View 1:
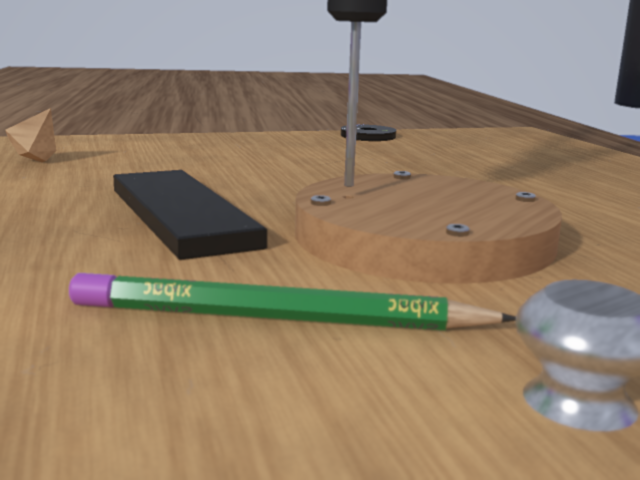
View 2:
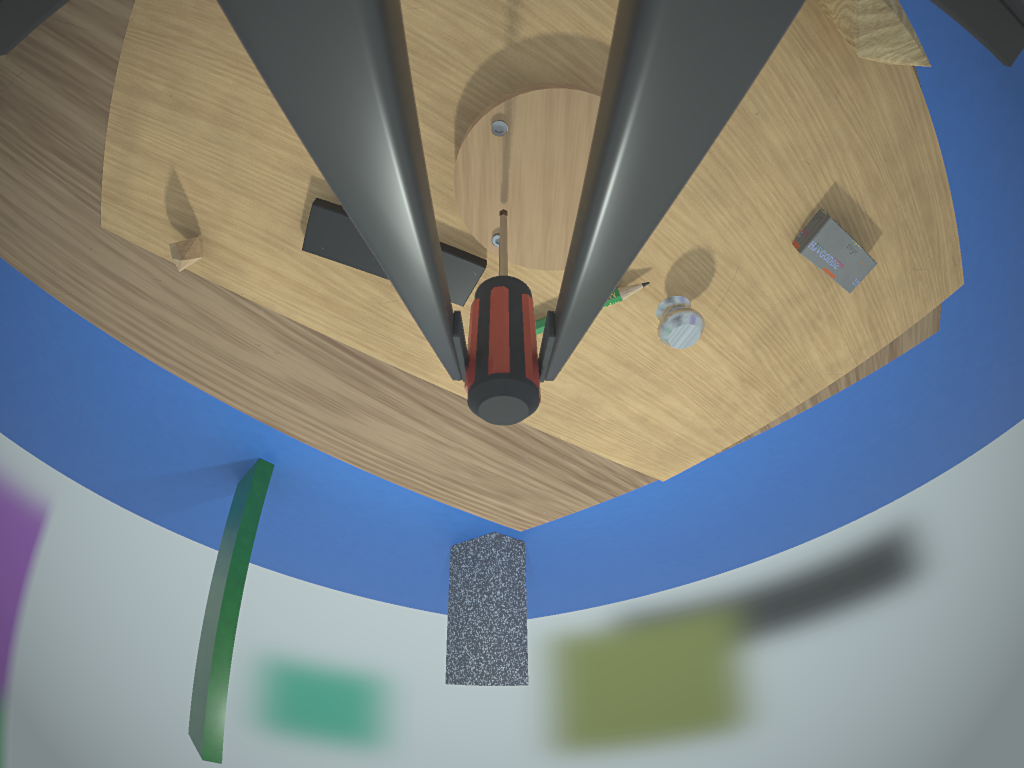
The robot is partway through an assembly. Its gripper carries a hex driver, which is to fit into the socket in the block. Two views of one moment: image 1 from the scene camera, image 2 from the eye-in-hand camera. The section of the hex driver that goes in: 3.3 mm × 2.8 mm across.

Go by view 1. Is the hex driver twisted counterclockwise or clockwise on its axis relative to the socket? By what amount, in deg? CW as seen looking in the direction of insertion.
Hard to tell from this view: somewhere between 19° clockwise and 16° counterclockwise. A closer look or another angle would help.
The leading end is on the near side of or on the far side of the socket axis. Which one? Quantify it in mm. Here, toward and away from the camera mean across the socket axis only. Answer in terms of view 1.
near side, 0.1 mm
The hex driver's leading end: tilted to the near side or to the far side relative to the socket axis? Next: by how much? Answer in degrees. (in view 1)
0°
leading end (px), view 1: (348, 186)
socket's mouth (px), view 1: (348, 197)
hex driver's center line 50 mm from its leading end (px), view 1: (355, 32)
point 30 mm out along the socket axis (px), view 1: (352, 108)
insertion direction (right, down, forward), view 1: [-0.03, 0.95, 0.30]
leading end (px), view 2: (503, 217)
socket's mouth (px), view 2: (503, 213)
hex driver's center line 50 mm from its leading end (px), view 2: (503, 286)
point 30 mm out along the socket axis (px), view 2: (503, 249)
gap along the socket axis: 3.8 mm
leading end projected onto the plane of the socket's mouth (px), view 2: (503, 213)
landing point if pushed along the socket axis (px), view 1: (348, 197)
